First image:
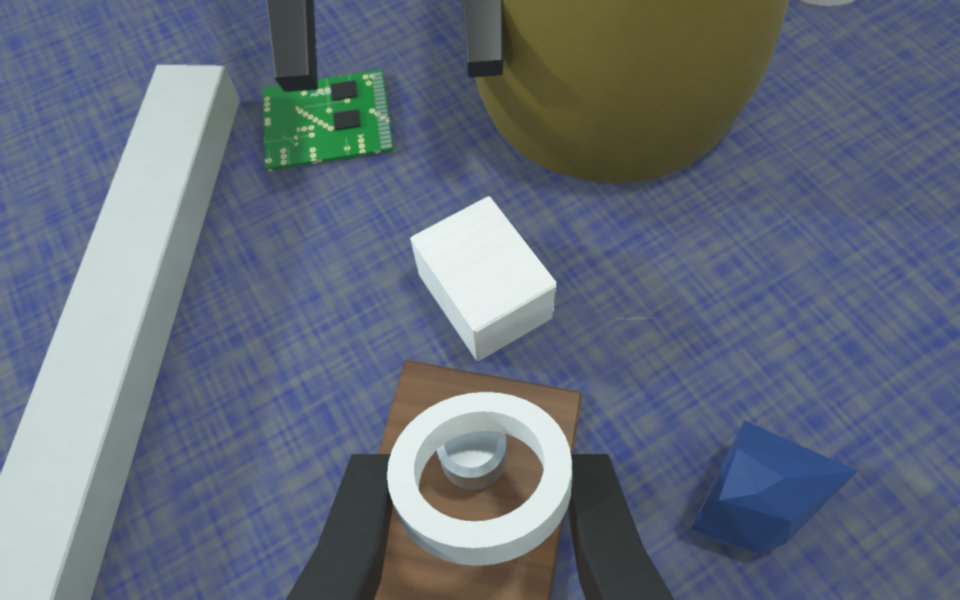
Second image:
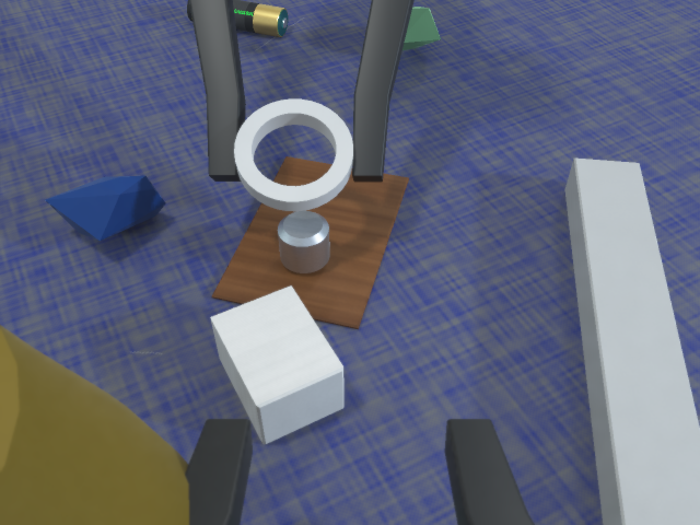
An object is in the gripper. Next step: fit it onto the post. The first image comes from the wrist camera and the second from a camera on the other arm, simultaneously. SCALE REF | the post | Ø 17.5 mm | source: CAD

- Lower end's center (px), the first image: [481, 481]
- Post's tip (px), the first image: [470, 440]
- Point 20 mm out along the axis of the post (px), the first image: [465, 414]
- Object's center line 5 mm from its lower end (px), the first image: [479, 468]
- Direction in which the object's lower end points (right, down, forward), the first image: [0.10, 0.74, 0.66]
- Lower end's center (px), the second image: [294, 159]
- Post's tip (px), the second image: [303, 224]
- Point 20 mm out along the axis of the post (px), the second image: [299, 178]
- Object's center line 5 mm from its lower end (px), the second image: [294, 152]
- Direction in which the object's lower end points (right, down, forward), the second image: [-0.03, 0.39, 0.92]
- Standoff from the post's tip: 16.1 mm
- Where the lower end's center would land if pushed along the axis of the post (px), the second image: [297, 196]
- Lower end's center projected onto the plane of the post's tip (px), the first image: [484, 498]

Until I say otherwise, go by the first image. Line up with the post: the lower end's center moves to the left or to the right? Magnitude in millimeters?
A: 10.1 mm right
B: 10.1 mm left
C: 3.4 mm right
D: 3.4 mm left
D

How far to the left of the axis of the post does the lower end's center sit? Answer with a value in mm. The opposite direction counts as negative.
-3.4

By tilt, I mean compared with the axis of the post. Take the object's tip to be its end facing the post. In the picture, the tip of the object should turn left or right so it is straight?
left

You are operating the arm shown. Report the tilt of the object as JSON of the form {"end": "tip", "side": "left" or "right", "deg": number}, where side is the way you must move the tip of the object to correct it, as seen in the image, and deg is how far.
{"end": "tip", "side": "left", "deg": 3}

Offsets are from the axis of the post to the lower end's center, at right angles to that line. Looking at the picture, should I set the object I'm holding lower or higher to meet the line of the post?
higher

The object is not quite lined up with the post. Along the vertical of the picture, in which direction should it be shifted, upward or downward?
Upward

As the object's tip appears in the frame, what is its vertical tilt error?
Tip tilted down

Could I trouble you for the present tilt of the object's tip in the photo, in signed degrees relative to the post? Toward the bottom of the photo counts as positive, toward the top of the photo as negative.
+21°
